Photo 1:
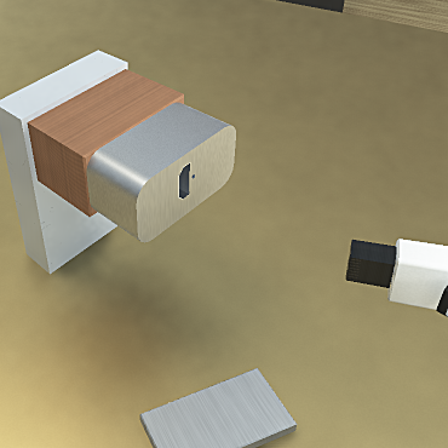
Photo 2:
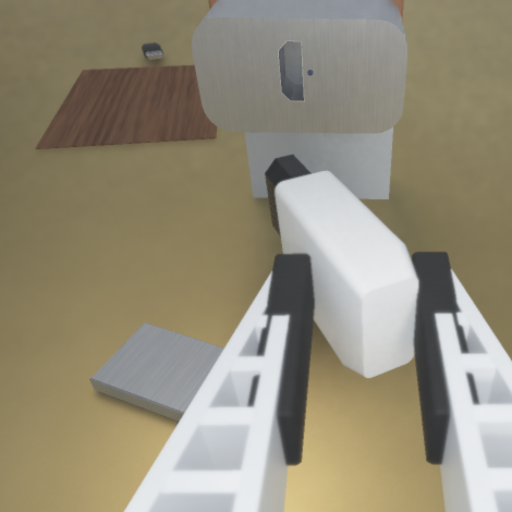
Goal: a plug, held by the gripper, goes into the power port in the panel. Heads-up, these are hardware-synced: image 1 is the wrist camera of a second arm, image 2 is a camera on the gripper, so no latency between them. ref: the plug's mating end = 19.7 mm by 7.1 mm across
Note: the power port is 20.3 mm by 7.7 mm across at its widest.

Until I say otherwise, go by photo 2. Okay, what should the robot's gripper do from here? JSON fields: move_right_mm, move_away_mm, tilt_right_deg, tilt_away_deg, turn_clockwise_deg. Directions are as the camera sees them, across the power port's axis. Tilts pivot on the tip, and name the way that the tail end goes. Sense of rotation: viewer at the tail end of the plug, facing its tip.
{"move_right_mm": -5.1, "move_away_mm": 1.8, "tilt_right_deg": -24, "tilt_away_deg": 11, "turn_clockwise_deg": 2}
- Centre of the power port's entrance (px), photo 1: [184, 182]
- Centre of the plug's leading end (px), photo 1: [348, 262]
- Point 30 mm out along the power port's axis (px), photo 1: [234, 210]
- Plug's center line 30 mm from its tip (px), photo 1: [434, 277]
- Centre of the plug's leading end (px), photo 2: [282, 196]
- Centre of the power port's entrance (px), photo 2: [291, 72]
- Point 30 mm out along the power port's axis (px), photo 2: [282, 107]
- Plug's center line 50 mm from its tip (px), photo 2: [385, 324]
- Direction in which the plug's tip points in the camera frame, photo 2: [-0.44, -0.56, 0.70]
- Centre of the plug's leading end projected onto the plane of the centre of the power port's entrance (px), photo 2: [306, 71]
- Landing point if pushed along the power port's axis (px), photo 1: [191, 177]
